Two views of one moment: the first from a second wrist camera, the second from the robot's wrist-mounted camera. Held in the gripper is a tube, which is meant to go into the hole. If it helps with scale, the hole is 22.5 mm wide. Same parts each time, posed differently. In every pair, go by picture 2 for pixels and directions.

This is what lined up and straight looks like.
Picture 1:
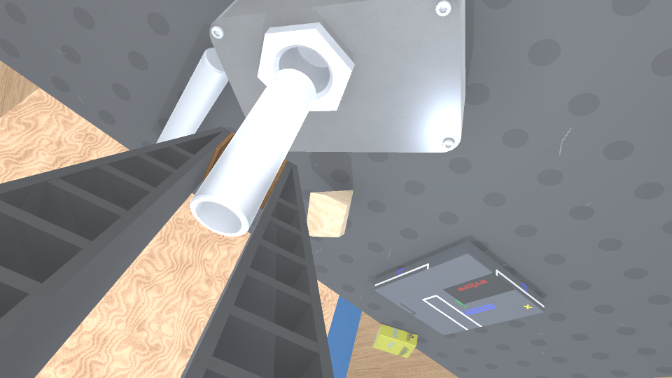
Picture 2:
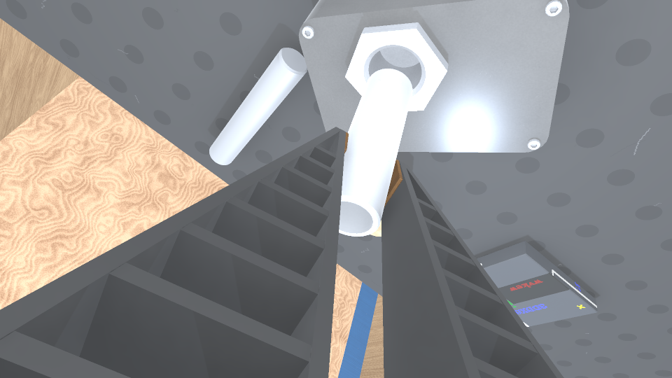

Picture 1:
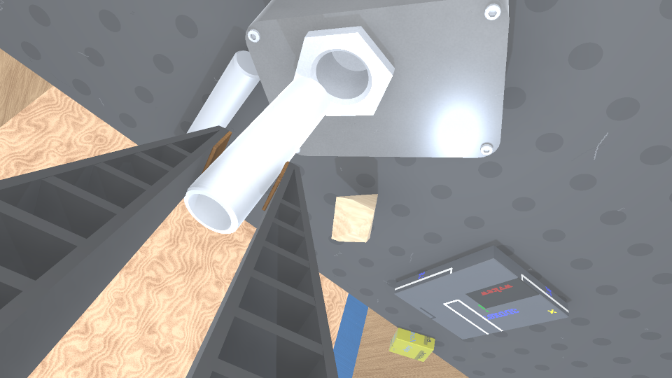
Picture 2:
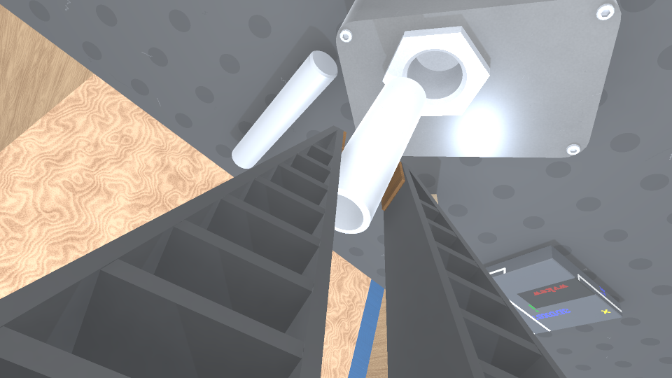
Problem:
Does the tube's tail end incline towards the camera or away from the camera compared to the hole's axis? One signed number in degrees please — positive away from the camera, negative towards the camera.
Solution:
-3
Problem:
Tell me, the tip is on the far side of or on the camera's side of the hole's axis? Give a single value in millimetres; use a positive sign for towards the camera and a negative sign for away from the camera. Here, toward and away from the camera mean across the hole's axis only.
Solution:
-3.8
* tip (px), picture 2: (403, 98)
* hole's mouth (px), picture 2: (433, 78)
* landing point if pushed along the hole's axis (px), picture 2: (408, 81)

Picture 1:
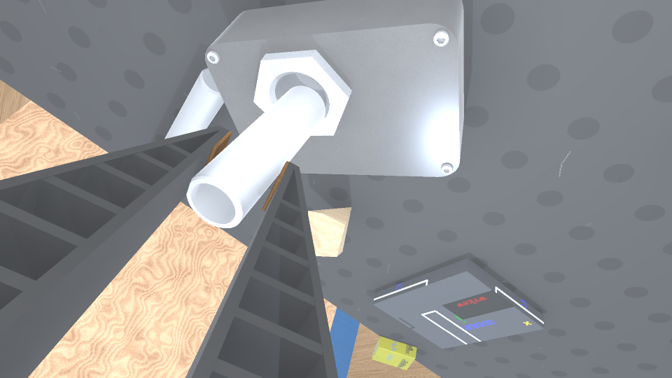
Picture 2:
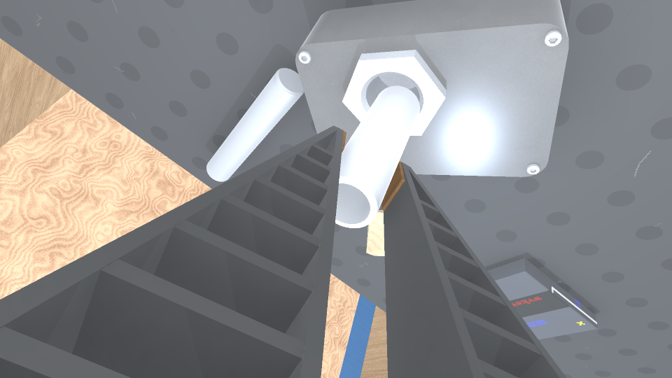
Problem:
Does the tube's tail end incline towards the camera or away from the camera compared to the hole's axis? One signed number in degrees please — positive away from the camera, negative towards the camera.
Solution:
-10
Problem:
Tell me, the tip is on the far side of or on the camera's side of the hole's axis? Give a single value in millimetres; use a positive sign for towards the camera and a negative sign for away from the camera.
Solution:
-1.3
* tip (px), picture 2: (397, 107)
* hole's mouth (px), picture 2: (391, 100)
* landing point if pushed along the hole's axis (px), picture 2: (398, 104)
